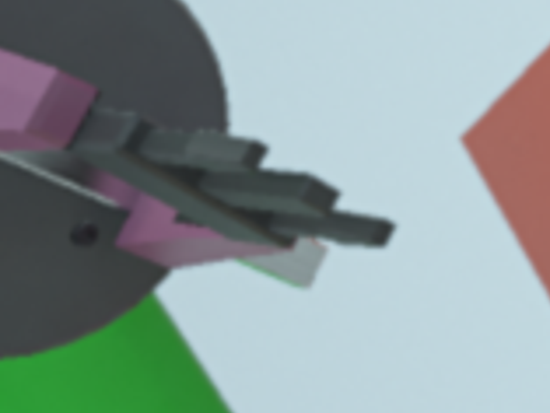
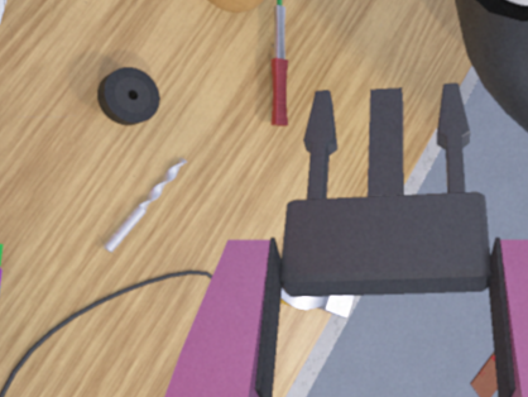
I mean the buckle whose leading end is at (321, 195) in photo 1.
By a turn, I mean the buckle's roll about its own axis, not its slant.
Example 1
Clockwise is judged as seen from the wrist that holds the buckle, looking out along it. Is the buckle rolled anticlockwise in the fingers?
Yes

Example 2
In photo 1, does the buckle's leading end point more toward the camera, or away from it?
Toward
